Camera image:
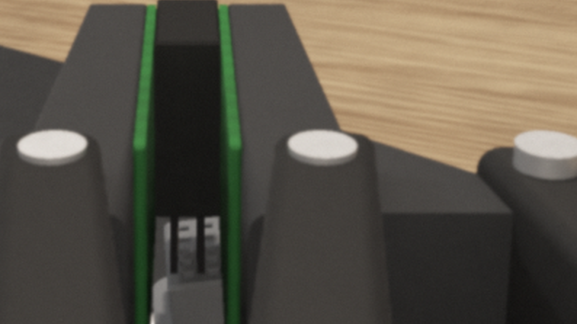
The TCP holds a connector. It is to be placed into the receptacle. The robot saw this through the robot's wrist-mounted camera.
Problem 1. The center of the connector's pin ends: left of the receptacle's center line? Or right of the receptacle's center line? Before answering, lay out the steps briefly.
Bottom at [187, 246], receptacle at [198, 249]
Gap along the axis ≈ 1.5 mm
Pushed straight in, it lands at [189, 260]
Its miss has a component of 10.3 px left
Scale that way ≈ 9.89 px/mm
Offset = 10.3 / 9.89 = 1.0 mm
=> left
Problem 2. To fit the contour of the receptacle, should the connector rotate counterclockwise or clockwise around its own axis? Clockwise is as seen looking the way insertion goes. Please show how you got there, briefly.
Across its bottom, its midline runs from [170, 246] to [203, 246]
Matched to the receptacle, that would run from [171, 246] to [203, 246]
So it's rolled about 2° clockwise
=> counterclockwise
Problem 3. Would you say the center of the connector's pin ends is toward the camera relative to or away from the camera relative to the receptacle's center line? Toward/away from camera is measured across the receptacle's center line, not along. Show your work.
Bottom at [187, 246], receptacle at [198, 249]
Gap along the axis ≈ 1.5 mm
Pushed straight in, it lands at [189, 260]
Its miss has a component of 9.8 px toward the camera
Scale that way ≈ 4.65 px/mm
Offset = 9.8 / 4.65 = 2.1 mm
=> toward
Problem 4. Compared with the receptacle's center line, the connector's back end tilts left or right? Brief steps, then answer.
Bottom at [187, 246]
20 mm back along its center line: [187, 57]
If it were straight, that would be at [165, 57]
The difference has a component of 22.2 px right
At about 10.39 px/mm, that's 22.2 / 10.39 = 2.1 mm
Its back end leans asin(2.1 / 20) = 6° that way, so its bottom points left
=> right
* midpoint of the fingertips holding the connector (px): [187, 100]
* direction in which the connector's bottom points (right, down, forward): [0.00, 0.97, 0.26]
